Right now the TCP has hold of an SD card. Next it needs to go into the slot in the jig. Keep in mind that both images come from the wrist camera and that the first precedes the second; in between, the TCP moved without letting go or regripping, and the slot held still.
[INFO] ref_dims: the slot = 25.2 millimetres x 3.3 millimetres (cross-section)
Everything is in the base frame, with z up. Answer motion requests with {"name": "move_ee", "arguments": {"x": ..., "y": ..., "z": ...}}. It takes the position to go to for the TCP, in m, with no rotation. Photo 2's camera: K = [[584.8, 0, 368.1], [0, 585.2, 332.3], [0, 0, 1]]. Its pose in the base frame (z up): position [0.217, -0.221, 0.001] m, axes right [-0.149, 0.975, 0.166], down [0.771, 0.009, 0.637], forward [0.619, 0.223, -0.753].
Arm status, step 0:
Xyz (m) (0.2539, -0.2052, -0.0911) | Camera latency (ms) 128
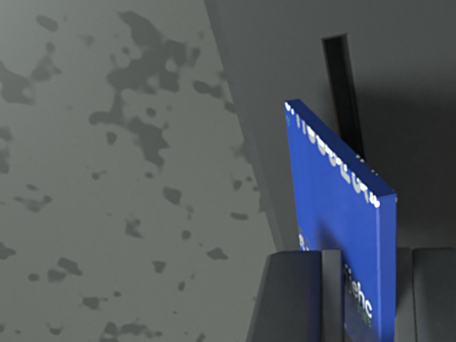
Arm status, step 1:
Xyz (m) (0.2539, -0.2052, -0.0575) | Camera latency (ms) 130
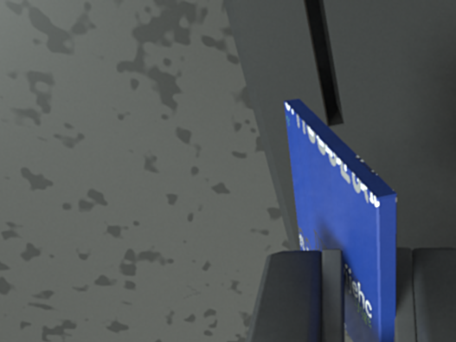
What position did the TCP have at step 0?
(0.2539, -0.2052, -0.0911)
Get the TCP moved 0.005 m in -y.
{"name": "move_ee", "arguments": {"x": 0.2539, "y": -0.2102, "z": -0.0575}}
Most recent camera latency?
130 ms
